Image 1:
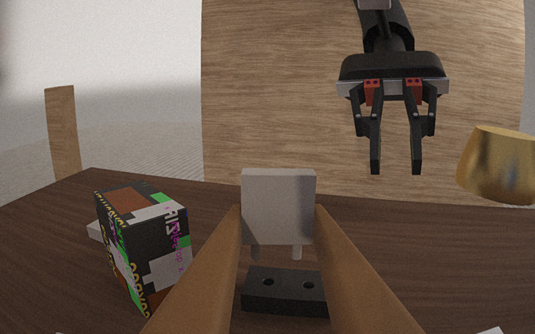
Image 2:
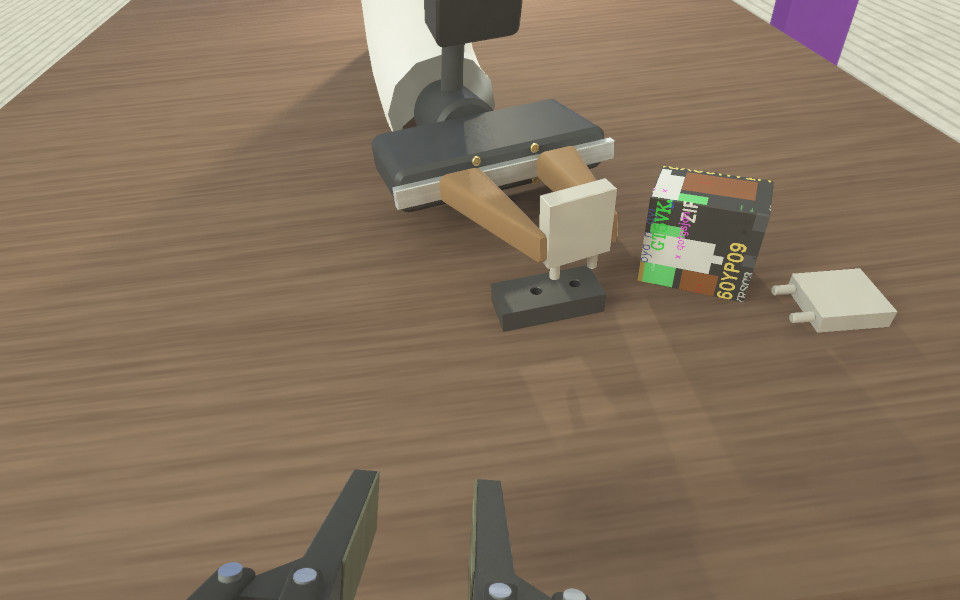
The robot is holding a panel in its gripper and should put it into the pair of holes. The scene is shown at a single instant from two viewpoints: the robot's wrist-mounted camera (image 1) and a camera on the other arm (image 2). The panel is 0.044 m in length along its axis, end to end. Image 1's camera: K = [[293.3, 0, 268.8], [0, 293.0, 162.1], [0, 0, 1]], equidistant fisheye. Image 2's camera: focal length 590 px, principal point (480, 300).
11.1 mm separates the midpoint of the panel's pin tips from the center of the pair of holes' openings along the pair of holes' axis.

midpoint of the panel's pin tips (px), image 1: (276, 258)
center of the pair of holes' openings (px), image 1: (288, 283)
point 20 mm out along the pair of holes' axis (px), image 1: (290, 249)
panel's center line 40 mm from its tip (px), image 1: (278, 179)
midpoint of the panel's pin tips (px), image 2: (573, 272)
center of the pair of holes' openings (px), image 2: (555, 286)
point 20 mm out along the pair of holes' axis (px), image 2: (556, 253)
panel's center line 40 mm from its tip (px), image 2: (578, 199)
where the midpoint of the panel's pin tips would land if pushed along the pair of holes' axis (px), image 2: (572, 290)
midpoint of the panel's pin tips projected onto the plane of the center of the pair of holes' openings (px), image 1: (275, 276)
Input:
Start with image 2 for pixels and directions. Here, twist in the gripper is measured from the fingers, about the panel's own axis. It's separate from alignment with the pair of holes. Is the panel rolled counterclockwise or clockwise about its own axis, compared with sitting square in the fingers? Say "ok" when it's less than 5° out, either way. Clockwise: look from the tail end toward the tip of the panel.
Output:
ok
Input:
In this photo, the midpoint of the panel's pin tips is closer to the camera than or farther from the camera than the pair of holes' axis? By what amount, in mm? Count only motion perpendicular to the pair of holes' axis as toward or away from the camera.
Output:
closer, 2 mm
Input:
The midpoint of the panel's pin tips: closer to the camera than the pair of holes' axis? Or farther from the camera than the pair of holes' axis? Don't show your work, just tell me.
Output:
closer
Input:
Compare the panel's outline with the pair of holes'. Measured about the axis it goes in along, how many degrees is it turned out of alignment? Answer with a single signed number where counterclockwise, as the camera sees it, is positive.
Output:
+8 degrees
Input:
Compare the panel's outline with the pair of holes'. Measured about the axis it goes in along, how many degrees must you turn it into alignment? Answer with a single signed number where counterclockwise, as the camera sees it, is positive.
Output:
-8 degrees
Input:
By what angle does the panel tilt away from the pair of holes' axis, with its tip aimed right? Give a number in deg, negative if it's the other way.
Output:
0
